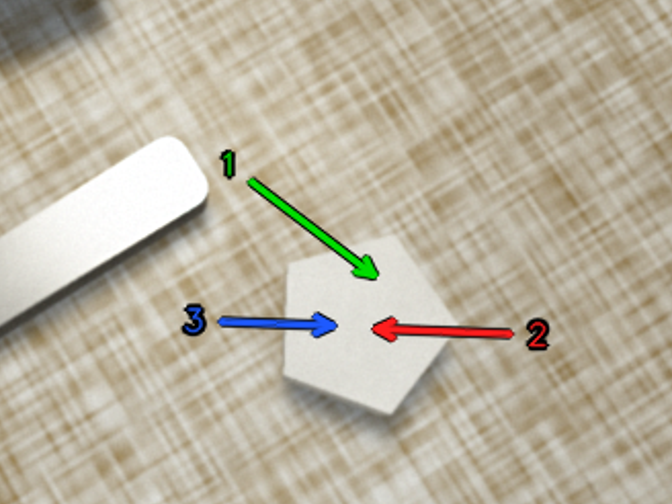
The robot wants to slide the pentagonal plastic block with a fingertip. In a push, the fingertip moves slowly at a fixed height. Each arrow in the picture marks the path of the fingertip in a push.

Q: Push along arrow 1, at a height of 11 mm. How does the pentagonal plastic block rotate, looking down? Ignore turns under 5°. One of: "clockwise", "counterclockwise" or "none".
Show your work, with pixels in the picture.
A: The push goes from [251, 181] to [373, 275].
In the picture, it goes mostly right.
The center of mass is at [358, 326].
The push's line passes above the center of mass.
Pushing right, above the center of mass, turns it clockwise.
Answer: clockwise
